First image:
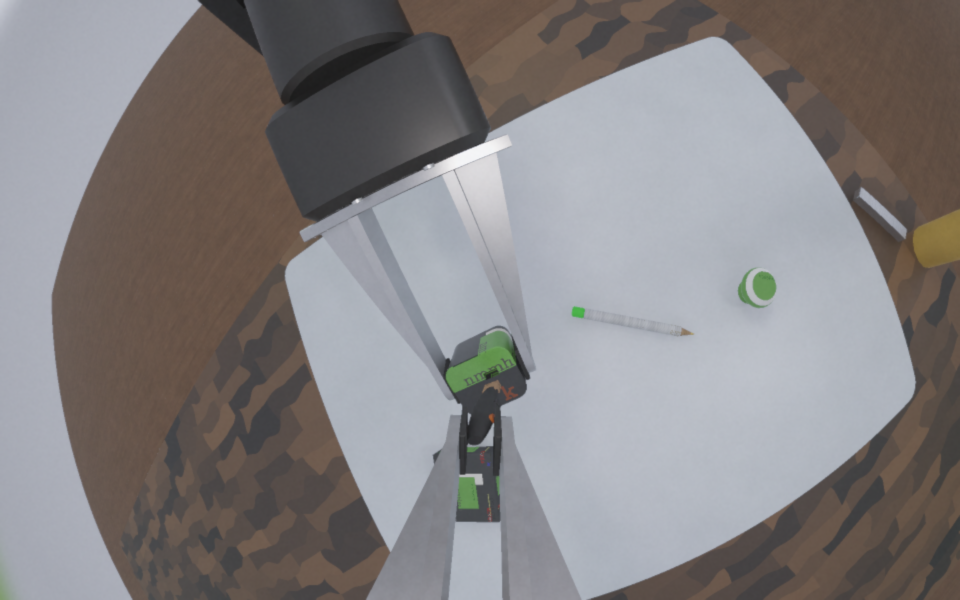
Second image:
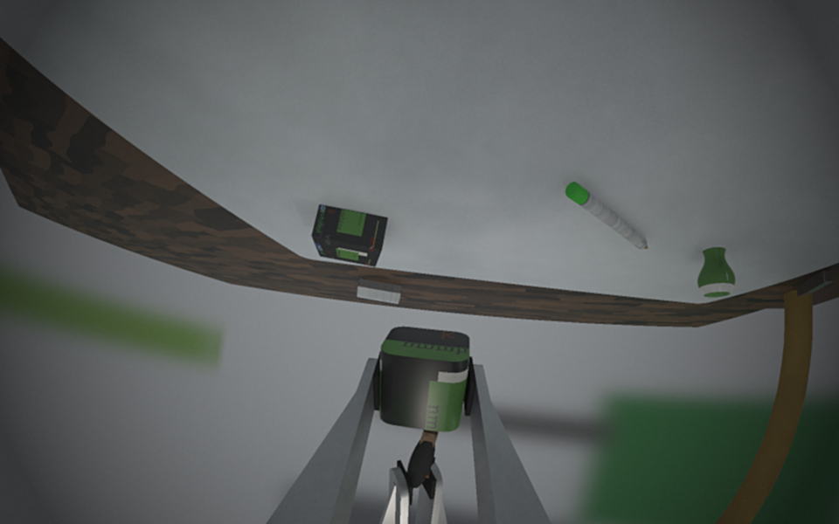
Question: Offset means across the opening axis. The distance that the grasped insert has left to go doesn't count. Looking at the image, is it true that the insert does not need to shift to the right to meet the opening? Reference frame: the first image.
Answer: Yes

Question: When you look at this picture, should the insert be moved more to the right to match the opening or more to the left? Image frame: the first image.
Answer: left

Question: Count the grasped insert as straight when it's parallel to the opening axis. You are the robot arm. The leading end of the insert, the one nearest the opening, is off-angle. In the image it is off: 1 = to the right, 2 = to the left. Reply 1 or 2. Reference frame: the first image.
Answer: 1

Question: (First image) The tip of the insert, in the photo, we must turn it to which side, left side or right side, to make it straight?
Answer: left

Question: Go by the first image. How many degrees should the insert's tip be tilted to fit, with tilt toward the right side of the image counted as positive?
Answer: -7°

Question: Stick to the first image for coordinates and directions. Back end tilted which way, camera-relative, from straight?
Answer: Away from the camera.

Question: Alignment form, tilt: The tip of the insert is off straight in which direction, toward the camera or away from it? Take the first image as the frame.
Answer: The tip is off straight by 5° toward the camera.

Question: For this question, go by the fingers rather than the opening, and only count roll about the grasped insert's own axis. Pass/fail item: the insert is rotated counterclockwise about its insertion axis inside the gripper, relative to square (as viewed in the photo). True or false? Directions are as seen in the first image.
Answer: True
